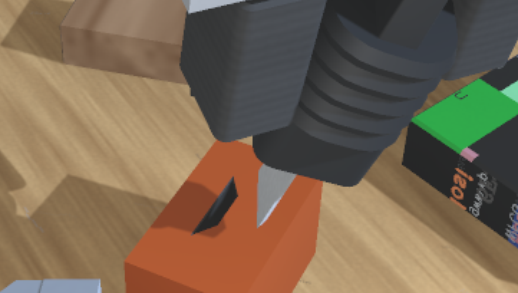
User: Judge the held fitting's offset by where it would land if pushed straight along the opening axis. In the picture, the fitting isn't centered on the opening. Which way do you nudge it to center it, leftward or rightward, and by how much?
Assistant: Leftward, 6 mm
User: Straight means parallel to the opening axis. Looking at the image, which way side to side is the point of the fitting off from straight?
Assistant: Left
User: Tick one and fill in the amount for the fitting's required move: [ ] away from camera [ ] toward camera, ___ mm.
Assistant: Away from camera, 3 mm
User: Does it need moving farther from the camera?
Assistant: Yes.
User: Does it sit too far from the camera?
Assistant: No.
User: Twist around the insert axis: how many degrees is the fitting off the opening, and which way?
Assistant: 26°, counterclockwise
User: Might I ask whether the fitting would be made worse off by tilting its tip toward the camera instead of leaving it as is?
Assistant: No
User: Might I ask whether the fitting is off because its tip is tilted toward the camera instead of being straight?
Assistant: No
